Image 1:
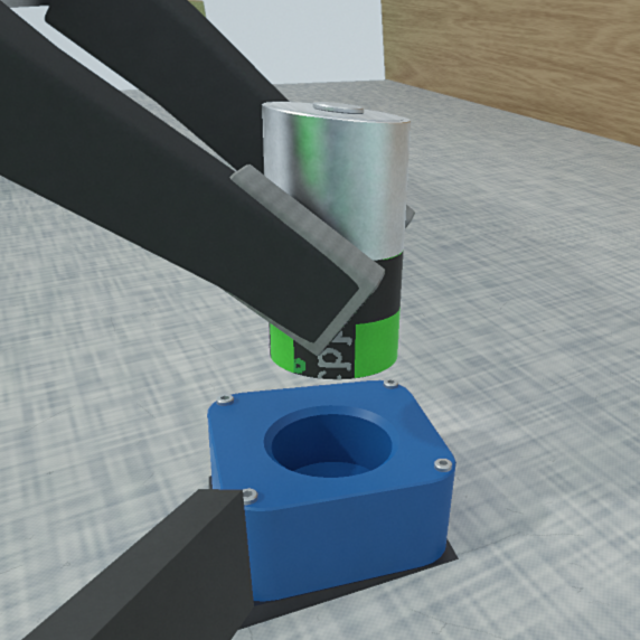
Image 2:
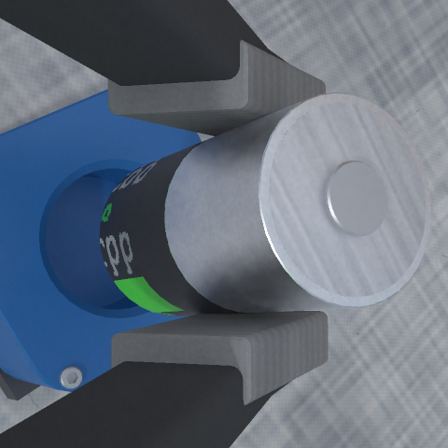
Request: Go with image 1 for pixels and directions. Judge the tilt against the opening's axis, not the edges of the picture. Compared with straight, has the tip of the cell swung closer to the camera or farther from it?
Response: closer
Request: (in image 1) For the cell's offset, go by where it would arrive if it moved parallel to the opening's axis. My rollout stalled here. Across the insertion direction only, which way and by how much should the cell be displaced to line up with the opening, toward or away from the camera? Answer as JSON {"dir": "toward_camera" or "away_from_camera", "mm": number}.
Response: {"dir": "away_from_camera", "mm": 1.3}
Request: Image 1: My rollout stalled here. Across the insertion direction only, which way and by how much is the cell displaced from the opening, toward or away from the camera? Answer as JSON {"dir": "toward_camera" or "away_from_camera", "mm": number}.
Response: {"dir": "toward_camera", "mm": 1.3}
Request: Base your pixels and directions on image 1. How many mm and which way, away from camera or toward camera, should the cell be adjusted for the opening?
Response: 1.3 mm away from the camera.
